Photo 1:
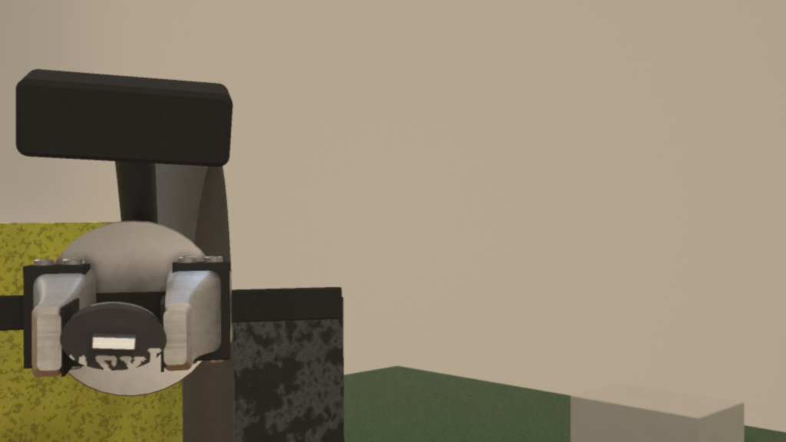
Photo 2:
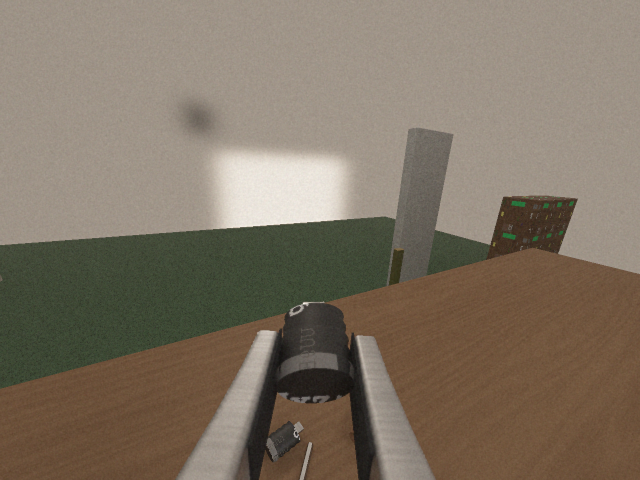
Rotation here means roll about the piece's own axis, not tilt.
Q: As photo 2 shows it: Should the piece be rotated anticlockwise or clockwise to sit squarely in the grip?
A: Clockwise
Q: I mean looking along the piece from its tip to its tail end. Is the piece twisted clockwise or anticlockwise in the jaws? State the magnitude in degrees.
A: 4.5 deg clockwise
